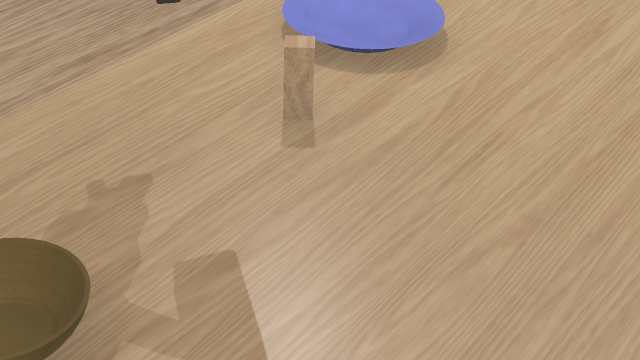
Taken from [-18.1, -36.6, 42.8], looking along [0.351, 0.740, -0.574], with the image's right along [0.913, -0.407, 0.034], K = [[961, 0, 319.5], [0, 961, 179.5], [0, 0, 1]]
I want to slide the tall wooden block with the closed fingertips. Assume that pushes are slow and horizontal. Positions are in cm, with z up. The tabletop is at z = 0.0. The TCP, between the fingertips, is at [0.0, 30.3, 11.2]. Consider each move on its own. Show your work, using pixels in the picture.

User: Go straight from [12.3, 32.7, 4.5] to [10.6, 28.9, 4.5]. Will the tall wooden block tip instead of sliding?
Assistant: Center of mass: [298, 78]
Path: [300, 40] to [299, 62]
The push is 4.5 cm up, and the edge of the base is 1.1 cm past the center of mass.
Tipping takes table friction over about 0.2, and most tables have more.
Answer: Yes

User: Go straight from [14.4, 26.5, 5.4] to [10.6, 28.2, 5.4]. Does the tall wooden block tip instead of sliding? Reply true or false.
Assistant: Center of mass: [298, 78]
Path: [353, 59] to [302, 57]
The push is 5.4 cm up, and the edge of the base is 1.2 cm past the center of mass.
Tipping takes table friction over about 0.2, and most tables have more.
Answer: true
